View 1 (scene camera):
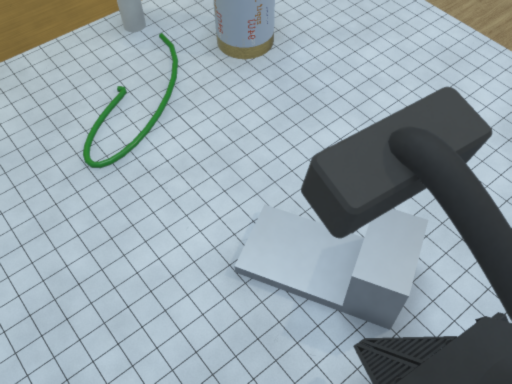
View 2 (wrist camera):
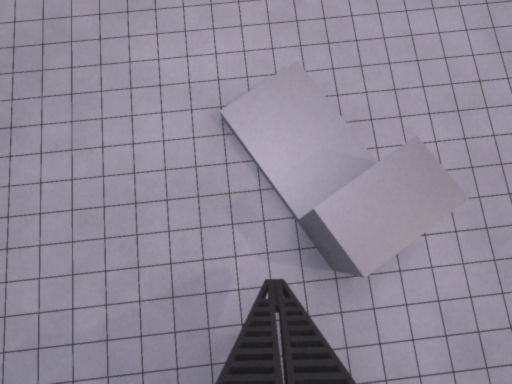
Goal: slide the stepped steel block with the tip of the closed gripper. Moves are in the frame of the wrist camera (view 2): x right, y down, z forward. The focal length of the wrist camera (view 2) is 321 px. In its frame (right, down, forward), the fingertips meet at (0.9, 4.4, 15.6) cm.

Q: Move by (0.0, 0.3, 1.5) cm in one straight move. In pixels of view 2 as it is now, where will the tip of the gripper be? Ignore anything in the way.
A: (272, 280)

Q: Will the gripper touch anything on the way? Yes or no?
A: No
